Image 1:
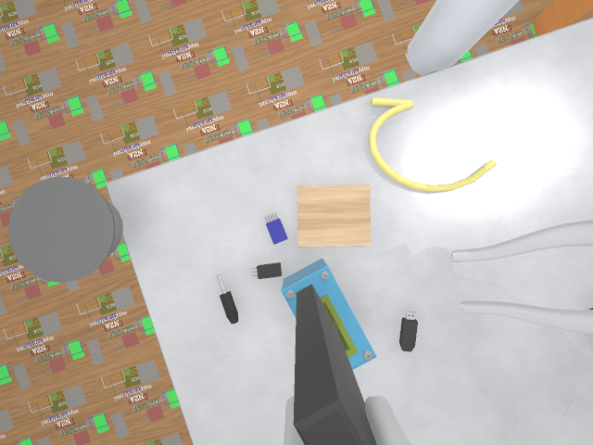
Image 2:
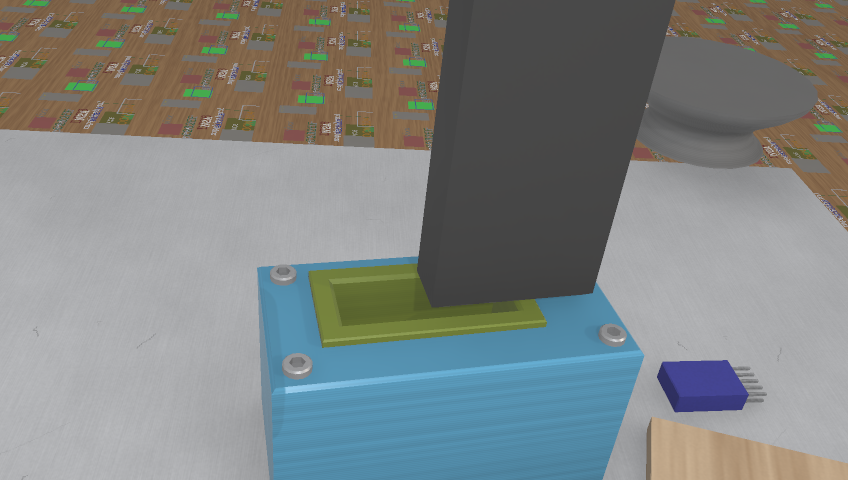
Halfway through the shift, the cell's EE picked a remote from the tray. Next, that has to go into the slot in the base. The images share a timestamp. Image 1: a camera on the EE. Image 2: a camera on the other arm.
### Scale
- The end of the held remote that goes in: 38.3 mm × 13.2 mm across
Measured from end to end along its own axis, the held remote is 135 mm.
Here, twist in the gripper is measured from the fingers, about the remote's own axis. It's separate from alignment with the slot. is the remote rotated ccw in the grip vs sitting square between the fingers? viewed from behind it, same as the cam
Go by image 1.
yes
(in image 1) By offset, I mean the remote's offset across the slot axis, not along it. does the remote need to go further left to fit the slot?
no
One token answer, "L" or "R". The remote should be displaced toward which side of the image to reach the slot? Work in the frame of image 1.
R
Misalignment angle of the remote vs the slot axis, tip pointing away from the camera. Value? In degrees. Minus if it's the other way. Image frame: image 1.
1
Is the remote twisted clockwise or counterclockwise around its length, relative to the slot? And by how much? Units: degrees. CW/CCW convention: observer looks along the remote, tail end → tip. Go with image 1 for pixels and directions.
1° counterclockwise
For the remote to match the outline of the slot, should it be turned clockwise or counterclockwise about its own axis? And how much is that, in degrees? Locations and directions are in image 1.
1° clockwise
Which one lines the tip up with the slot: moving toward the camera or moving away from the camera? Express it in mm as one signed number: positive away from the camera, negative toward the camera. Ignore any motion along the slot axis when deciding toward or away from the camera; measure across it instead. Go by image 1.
18.0
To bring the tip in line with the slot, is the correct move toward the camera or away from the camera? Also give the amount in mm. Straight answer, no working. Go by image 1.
18.0 mm away
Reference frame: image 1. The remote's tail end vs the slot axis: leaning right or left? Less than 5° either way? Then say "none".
none
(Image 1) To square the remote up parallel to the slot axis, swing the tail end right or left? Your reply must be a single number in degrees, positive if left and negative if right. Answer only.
0
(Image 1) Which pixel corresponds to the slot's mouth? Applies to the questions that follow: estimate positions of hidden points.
(328, 331)
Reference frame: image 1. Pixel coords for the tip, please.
(316, 309)
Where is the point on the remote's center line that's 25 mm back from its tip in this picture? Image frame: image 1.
(319, 322)
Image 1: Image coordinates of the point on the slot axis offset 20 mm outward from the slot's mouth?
(332, 343)
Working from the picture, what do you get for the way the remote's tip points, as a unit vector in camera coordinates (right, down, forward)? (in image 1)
[0.01, 0.01, 1.00]
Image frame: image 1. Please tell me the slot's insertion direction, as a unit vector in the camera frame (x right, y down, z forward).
[0.00, 0.00, 1.00]
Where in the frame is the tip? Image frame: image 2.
(503, 286)
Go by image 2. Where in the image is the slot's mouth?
(425, 294)
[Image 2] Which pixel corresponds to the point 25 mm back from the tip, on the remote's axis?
(522, 193)
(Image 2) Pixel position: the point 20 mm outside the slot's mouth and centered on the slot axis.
(434, 220)
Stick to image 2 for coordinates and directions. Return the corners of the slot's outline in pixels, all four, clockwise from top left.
(332, 281), (499, 269), (519, 308), (342, 323)
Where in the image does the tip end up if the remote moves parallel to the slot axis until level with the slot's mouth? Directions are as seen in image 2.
(503, 287)
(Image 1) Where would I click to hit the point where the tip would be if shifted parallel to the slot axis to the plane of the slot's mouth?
(316, 309)
